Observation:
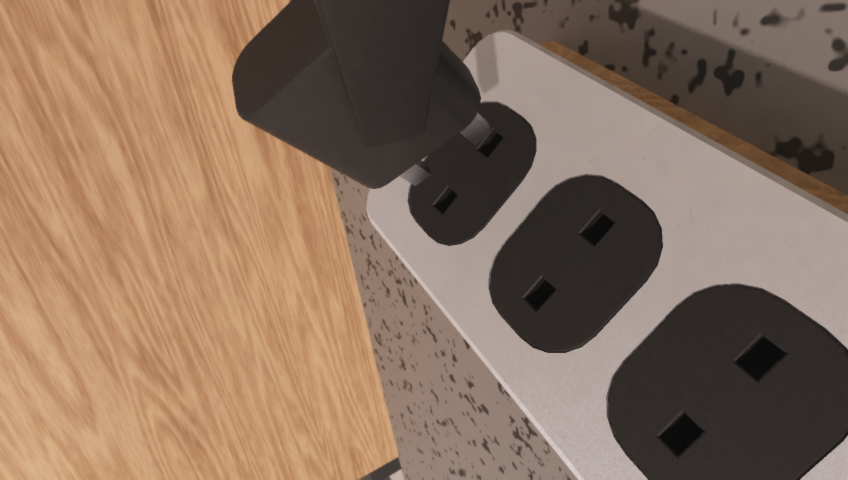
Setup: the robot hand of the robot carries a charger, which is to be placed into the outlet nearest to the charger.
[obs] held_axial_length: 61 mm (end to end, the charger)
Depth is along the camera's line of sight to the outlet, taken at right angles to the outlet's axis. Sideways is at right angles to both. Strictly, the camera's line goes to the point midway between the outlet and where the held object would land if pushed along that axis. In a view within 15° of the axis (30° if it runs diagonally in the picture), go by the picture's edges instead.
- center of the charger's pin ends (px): [451, 155]
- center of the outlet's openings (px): [467, 171]
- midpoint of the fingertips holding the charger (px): [380, 102]
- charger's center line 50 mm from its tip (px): [332, 65]
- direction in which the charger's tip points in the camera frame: [0.57, 0.28, 0.77]
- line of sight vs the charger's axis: 41.4°

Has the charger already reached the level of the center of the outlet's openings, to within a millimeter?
no
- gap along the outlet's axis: 8.6 mm
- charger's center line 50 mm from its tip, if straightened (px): [325, 69]
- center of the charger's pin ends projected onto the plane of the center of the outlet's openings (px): [467, 166]

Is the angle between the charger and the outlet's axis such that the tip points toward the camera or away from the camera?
away

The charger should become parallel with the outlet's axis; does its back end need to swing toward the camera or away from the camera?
away

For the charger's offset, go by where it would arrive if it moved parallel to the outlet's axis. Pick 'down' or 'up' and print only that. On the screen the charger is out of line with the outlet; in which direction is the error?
up

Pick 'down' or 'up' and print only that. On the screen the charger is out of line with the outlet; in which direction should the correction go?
down

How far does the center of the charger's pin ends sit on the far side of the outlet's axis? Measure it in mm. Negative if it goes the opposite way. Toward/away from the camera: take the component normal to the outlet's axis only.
+1.2

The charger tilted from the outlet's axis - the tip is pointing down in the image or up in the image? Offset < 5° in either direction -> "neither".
neither

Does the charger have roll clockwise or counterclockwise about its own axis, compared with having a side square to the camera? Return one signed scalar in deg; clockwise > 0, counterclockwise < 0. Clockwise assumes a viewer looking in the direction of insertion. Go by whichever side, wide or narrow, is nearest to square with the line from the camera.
+23.9

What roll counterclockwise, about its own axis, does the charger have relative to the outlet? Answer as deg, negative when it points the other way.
-20.8
